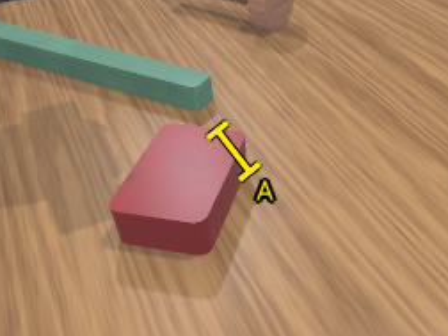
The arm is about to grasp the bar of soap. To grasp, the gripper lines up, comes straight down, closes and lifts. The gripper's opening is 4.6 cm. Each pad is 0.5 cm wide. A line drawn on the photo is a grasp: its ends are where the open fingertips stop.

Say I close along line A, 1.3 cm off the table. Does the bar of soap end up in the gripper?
No.
